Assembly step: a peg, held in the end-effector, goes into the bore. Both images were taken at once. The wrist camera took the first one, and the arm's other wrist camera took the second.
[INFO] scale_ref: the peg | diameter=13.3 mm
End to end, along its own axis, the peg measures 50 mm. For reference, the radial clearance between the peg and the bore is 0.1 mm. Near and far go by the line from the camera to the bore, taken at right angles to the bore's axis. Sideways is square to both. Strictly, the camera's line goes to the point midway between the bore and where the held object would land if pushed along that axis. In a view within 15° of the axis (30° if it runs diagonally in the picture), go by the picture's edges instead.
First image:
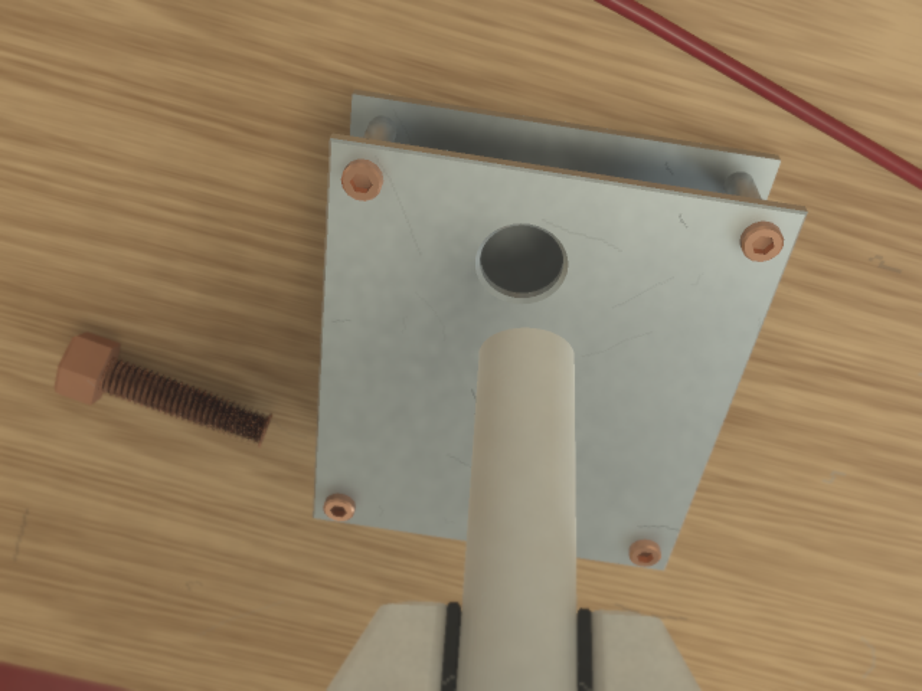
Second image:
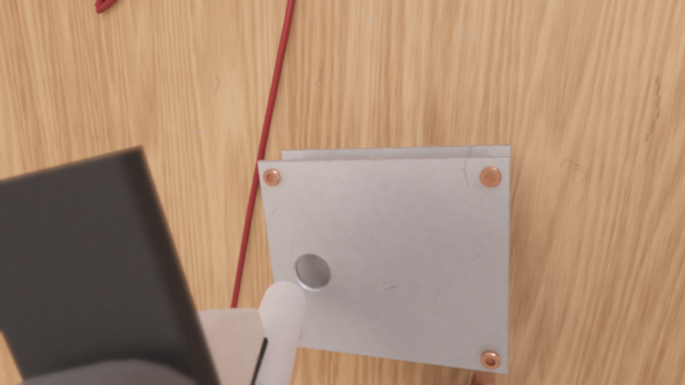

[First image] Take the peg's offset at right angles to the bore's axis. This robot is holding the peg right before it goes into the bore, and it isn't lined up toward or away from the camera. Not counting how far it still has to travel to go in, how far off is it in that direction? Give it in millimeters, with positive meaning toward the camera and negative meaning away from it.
-0.9 mm

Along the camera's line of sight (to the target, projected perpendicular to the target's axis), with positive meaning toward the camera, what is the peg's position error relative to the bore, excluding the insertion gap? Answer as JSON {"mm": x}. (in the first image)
{"mm": -0.9}

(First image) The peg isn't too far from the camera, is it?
Yes, it is.

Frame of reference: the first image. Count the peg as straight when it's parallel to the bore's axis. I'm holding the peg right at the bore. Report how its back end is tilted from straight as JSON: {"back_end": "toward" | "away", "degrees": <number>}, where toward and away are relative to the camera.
{"back_end": "away", "degrees": 19}

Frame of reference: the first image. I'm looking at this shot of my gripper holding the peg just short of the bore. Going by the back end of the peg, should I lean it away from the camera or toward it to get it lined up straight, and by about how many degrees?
Toward the camera, 19°

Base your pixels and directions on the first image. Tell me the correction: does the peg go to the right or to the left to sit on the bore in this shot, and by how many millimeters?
To the left, 1.3 millimeters

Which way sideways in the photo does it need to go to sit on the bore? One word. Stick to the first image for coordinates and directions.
left

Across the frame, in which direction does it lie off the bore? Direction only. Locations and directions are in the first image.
right
